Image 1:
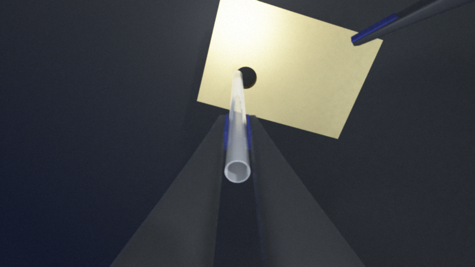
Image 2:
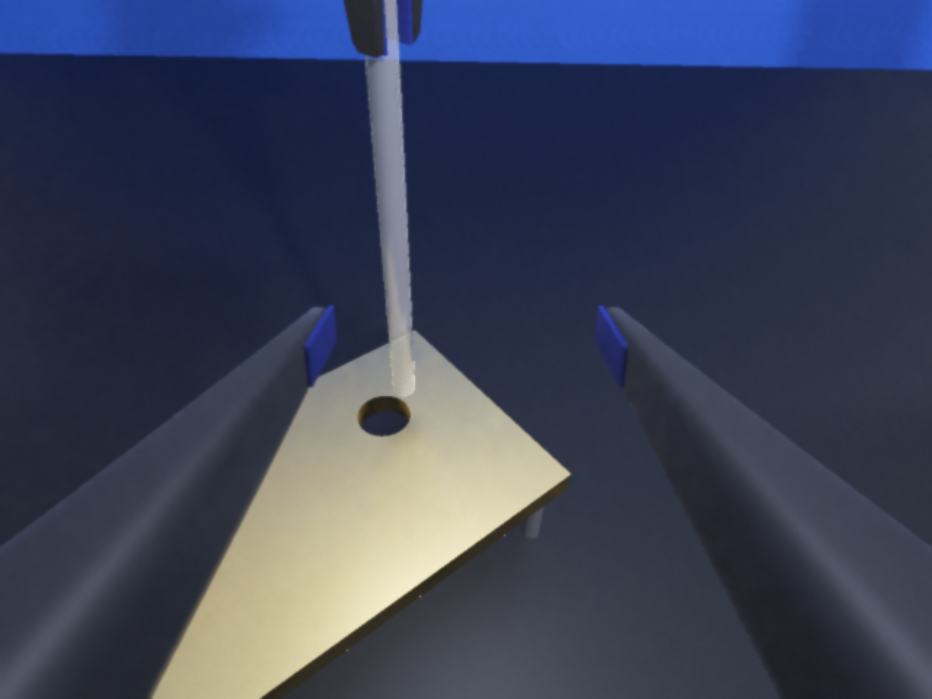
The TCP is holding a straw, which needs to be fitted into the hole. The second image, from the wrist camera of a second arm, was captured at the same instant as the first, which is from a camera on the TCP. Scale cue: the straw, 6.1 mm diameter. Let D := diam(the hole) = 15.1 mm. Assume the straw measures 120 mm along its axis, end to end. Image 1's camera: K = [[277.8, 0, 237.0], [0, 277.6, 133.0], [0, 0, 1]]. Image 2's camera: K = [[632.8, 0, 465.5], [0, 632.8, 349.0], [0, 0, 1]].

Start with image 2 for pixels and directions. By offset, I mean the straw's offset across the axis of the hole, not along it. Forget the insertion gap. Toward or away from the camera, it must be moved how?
Toward the camera
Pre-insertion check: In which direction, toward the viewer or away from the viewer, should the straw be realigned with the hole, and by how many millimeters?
Toward the viewer, 1.5 mm
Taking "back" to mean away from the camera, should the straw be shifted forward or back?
forward
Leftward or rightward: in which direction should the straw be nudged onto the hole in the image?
Leftward
